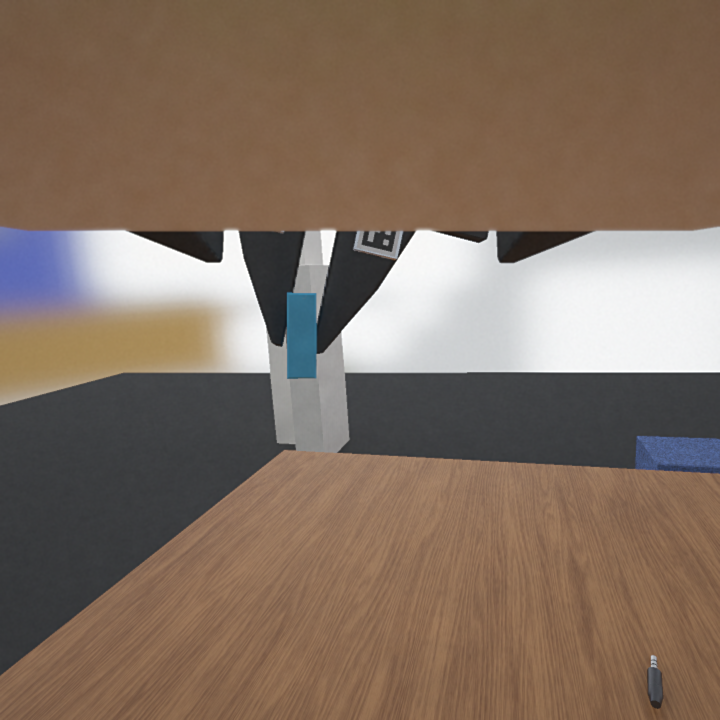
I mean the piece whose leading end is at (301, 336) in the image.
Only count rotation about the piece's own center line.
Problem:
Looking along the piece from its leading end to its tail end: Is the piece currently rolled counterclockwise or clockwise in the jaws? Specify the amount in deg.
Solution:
Counterclockwise, 11 degrees
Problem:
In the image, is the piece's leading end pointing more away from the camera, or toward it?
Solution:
Toward
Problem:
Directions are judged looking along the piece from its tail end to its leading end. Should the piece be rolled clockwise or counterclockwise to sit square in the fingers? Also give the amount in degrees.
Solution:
Counterclockwise, 11 degrees
